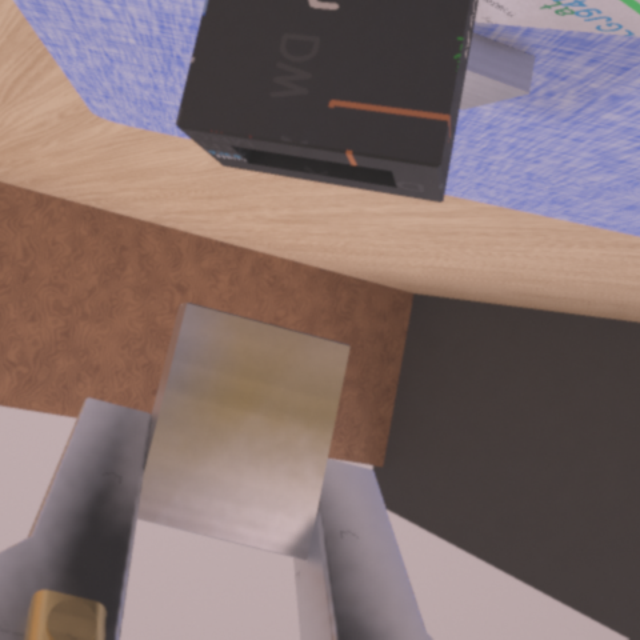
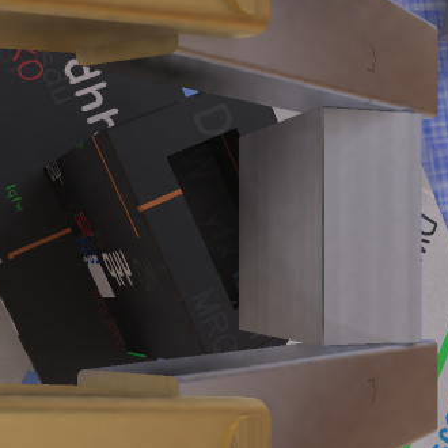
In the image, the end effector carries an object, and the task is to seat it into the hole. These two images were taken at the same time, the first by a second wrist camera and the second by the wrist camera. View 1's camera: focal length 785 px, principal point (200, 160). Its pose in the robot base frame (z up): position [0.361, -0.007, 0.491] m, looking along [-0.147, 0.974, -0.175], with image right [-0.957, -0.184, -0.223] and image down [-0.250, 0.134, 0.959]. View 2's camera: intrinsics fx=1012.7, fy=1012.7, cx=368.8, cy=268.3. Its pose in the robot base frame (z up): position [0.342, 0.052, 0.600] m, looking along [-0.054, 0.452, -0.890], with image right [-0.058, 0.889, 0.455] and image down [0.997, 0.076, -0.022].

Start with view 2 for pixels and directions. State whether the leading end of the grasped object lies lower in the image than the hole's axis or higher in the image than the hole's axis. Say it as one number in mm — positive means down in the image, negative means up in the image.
3
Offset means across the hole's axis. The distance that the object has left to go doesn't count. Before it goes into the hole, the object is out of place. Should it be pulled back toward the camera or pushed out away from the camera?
Pushed out
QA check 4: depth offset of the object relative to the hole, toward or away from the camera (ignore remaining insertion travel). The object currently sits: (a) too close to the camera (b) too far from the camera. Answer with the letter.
a
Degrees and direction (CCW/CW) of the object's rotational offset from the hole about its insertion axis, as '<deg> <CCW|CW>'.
24 CW
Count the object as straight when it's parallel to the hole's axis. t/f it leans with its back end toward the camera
true
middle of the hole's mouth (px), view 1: (314, 167)
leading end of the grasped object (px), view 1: (261, 323)
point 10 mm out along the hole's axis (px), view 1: (300, 236)
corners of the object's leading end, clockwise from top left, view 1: (179, 304), (187, 301), (350, 345), (328, 343)
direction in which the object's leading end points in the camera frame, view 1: [0.25, -0.94, 0.23]
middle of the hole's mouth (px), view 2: (235, 218)
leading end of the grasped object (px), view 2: (280, 234)
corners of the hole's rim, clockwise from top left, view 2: (166, 156), (236, 127), (300, 276), (234, 310)
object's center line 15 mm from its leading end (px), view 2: (329, 230)
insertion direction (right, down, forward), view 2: [-0.46, 0.02, 0.89]
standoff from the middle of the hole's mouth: 23 mm
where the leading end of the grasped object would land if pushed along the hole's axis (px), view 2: (216, 242)
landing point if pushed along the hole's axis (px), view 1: (296, 158)
